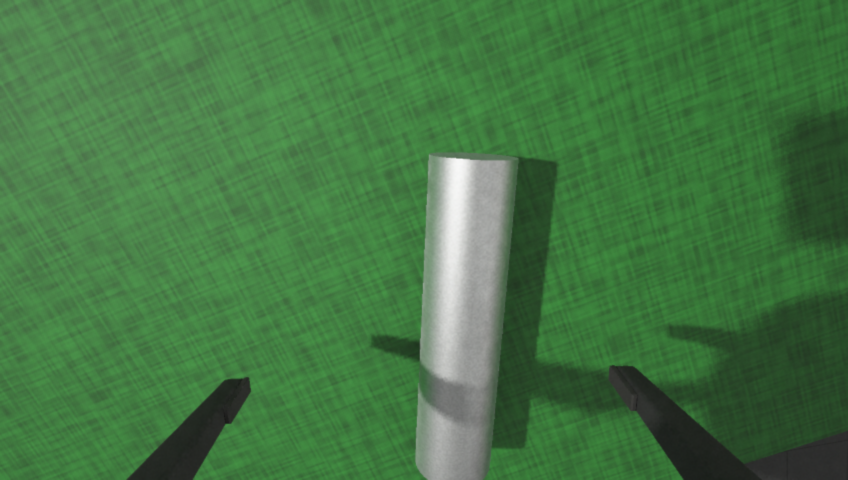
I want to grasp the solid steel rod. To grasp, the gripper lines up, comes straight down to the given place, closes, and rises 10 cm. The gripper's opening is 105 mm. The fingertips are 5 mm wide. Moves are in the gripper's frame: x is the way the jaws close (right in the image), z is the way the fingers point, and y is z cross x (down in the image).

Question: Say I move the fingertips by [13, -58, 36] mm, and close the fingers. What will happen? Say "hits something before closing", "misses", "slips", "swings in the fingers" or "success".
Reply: swings in the fingers

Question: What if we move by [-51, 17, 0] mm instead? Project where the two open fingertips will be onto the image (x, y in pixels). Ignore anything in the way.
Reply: [90, 438] and [437, 426]

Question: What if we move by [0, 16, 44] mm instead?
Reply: [295, 357] and [562, 348]

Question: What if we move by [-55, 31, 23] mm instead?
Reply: [130, 430] and [422, 421]

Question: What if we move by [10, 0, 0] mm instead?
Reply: [285, 382] and [643, 371]

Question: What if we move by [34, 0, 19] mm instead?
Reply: [372, 348] and [687, 337]

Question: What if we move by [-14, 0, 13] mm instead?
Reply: [220, 362] and [547, 351]
